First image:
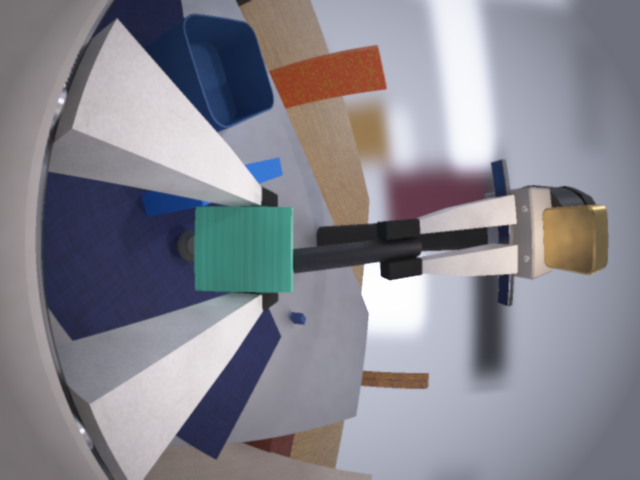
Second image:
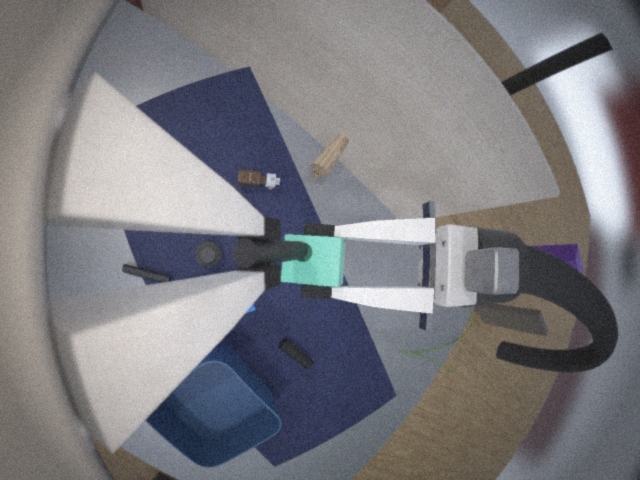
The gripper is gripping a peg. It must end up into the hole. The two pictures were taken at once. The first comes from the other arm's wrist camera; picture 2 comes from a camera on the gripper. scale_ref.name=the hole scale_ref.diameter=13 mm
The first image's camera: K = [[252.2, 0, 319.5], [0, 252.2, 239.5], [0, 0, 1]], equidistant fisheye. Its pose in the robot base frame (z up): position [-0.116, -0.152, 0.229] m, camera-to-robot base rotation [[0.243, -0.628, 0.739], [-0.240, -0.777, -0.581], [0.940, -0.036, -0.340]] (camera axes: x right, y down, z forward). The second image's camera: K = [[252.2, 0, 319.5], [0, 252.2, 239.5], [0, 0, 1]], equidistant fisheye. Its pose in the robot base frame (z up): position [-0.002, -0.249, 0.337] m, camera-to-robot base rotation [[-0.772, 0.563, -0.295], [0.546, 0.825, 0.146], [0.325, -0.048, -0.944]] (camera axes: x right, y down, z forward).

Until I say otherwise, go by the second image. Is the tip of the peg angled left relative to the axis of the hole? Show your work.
Tip at [299, 250]
50 mm back along its center line: [265, 252]
If it were straight, that would be at [273, 241]
The difference has a component of 7.4 px left
At about 1.97 px/mm, that's 7.4 / 1.97 = 3.8 mm
Its back end leans asin(3.8 / 50) = 4° that way, so its tip points right
Answer: No
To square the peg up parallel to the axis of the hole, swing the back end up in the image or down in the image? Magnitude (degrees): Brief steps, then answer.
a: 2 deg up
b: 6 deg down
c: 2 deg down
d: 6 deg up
Tip at [299, 250]
50 mm back along its center line: [265, 252]
If it were straight, that would be at [273, 241]
The difference has a component of 10.7 px down in the image
At about 2.11 px/mm, that's 10.7 / 2.11 = 5.1 mm
Its back end leans asin(5.1 / 50) = 6° that way, so its tip points up in the image
Answer: d
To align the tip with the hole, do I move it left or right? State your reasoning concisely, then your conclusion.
Tip at [299, 250], hole at [302, 252]
Gap along the axis ≈ 1.6 mm
Pushed straight in, it lands at [300, 250]
Its miss has a component of 2.9 px left
Scale that way ≈ 1.46 px/mm
Offset = 2.9 / 1.46 = 2.0 mm
Answer: Right
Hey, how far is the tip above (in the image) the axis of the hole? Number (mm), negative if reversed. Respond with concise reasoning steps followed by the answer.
Tip at [299, 250], hole at [302, 252]
Gap along the axis ≈ 1.6 mm
Pushed straight in, it lands at [300, 250]
Its miss has a component of 1.8 px up in the image
Scale that way ≈ 1.5 px/mm
Offset = 1.8 / 1.5 = 1.2 mm
Answer: 1.2
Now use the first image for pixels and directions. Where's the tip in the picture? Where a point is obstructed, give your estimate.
[293, 261]
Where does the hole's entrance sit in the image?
[289, 259]
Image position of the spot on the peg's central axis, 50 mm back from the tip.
[386, 250]
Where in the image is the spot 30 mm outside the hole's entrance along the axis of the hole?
[351, 259]
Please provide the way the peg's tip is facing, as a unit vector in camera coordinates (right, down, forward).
[-0.97, 0.10, -0.22]
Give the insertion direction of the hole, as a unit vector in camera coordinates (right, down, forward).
[-0.99, -0.01, -0.16]
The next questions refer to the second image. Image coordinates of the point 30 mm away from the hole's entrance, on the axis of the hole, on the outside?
[290, 248]
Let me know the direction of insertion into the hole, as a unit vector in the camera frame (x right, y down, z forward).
[0.17, 0.12, 0.98]
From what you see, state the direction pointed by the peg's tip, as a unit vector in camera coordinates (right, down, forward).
[0.24, 0.02, 0.97]
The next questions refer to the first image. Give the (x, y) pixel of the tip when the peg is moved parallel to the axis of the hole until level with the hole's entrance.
[289, 261]
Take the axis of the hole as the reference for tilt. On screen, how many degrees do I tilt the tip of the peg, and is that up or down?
6°, up
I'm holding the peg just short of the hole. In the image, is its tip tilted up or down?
Down
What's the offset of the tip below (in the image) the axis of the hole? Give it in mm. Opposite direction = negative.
0.9
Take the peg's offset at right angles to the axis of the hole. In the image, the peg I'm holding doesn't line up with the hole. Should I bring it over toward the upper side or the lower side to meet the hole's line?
upper
